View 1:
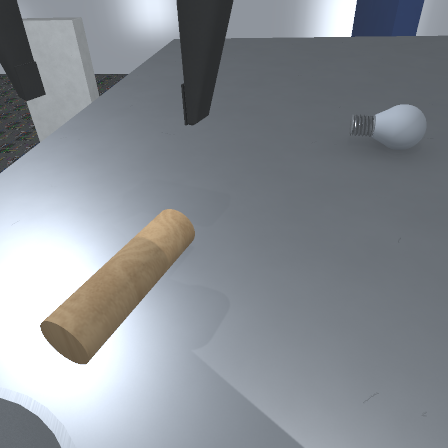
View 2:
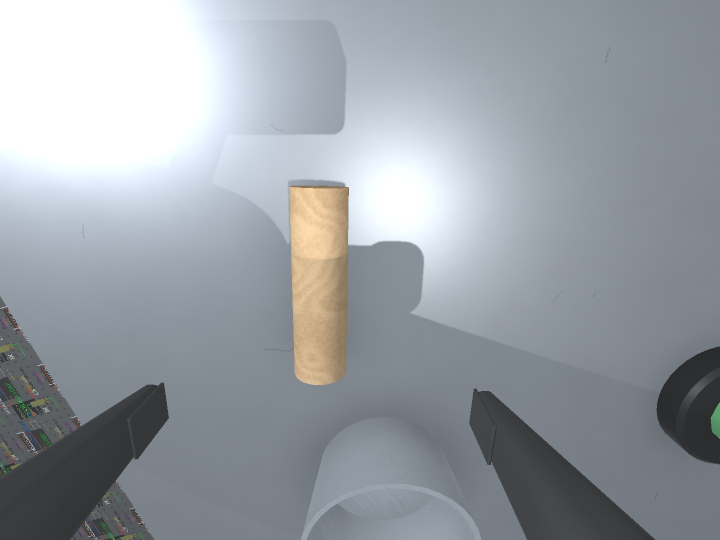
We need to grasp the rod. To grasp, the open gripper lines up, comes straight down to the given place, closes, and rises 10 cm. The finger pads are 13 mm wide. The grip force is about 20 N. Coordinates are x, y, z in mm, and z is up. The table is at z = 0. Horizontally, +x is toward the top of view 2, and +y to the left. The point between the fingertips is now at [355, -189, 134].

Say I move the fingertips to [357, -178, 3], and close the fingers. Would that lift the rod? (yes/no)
yes

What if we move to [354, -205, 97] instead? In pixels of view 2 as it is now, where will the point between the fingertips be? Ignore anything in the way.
[367, 348]
